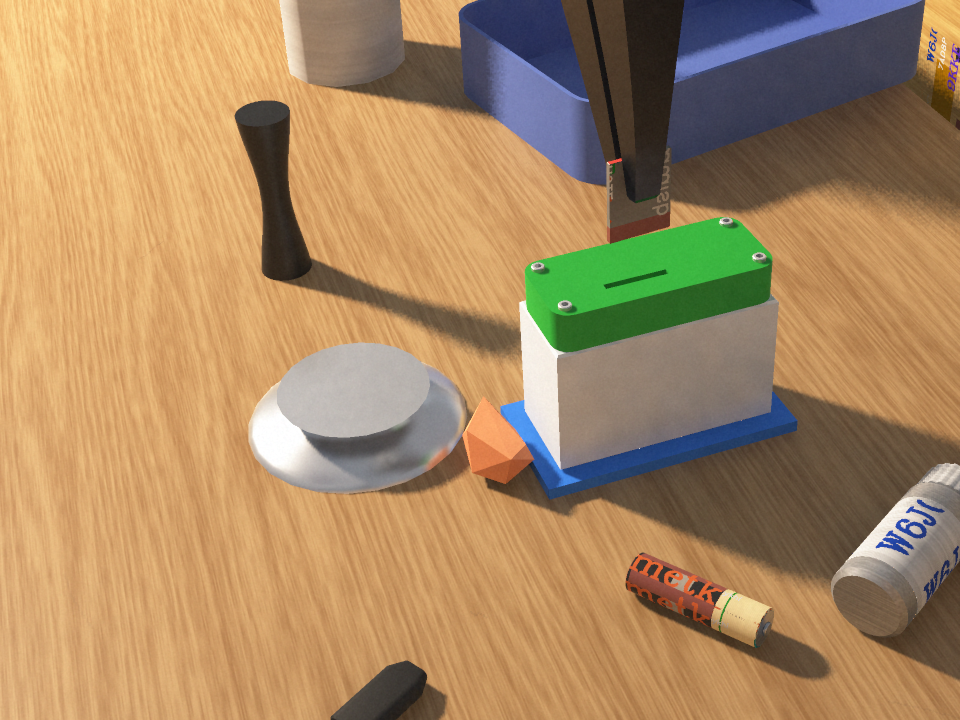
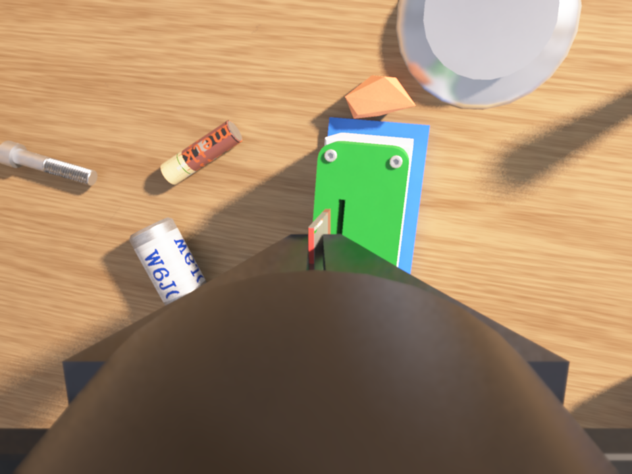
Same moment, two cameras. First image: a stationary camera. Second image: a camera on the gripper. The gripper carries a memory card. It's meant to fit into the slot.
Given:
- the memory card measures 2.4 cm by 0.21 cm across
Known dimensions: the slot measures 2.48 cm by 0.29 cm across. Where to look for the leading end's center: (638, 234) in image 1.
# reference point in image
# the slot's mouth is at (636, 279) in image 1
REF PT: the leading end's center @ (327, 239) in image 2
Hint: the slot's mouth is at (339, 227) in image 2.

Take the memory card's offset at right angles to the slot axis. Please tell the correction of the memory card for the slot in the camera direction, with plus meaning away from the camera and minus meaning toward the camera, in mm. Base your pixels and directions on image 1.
+1 mm

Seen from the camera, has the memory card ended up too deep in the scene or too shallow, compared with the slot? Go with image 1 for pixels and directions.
Too shallow

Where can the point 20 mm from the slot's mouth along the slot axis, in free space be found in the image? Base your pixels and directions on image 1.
(636, 232)

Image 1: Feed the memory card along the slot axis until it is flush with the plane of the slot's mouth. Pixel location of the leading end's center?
(638, 281)

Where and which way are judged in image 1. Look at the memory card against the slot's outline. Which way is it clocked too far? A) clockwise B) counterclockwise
B

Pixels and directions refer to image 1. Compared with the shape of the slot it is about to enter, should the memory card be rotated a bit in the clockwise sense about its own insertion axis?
Yes

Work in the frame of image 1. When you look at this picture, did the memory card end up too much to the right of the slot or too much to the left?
right

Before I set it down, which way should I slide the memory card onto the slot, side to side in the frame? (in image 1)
Left

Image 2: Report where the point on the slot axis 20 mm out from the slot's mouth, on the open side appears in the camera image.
(332, 239)

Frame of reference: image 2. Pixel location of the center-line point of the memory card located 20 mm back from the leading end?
(318, 252)

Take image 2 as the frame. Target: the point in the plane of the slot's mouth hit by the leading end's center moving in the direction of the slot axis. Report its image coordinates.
(335, 227)

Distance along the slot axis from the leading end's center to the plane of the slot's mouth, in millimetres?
20 mm

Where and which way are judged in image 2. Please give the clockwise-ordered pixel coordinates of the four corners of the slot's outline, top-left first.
(338, 199), (345, 199), (340, 255), (333, 254)
